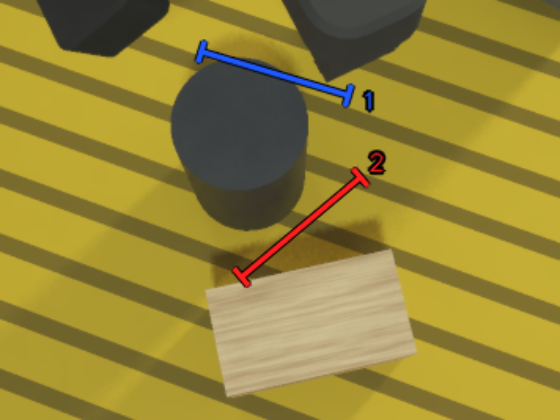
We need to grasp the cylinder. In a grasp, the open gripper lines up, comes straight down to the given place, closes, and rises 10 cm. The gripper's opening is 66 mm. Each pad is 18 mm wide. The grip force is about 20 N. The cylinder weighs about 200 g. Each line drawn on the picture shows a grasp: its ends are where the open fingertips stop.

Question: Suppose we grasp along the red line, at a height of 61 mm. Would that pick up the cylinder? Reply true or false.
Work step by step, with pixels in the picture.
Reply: Open fingertips: (241, 277) and (360, 177)
Way in: clear.
Between the pads: nothing. They close 7 mm to the side of it.
Answer: false
